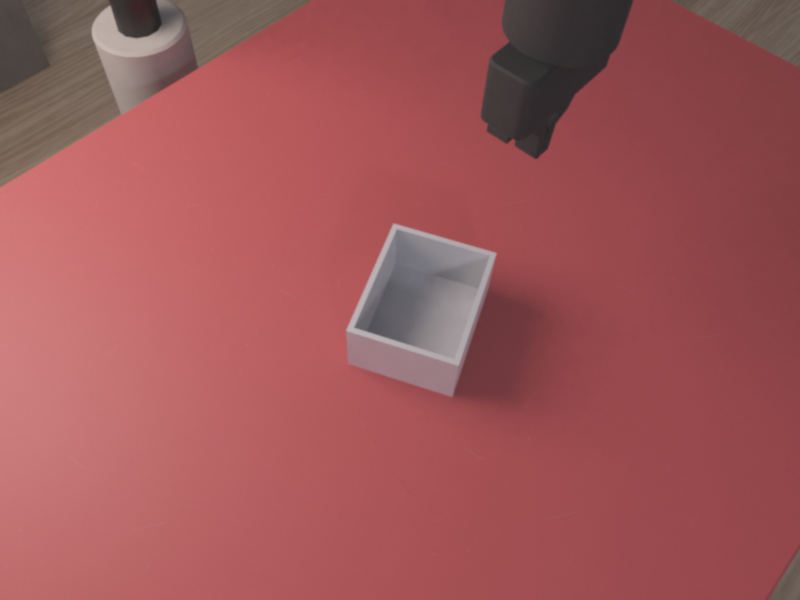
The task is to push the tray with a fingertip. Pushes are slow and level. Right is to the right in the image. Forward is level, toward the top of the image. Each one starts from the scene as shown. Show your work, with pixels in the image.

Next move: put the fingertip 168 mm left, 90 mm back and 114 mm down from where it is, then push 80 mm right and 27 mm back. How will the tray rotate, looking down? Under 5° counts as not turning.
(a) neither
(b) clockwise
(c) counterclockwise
Center of mass: [421, 312]
Path: [288, 339] to [396, 373]
Looking along the push, its line passes 50 mm right of the center of mass.
Pushing on the right turns it counterclockwise.
Answer: c

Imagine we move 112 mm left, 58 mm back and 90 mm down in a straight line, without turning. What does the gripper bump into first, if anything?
Path of the gripper's tip: [531, 146] to [365, 287]
Height above the table: 122 mm to 32 mm
After 128 mm, a finger hits the tray at [384, 256].
Answer: The tray

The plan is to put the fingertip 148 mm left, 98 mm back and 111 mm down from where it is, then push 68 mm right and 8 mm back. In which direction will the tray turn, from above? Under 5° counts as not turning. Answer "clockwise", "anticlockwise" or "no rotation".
Center of mass: [421, 312]
Path: [315, 348] to [407, 359]
Looking along the push, its line passes 37 mm right of the center of mass.
Pushing on the right turns it counterclockwise.
Answer: anticlockwise
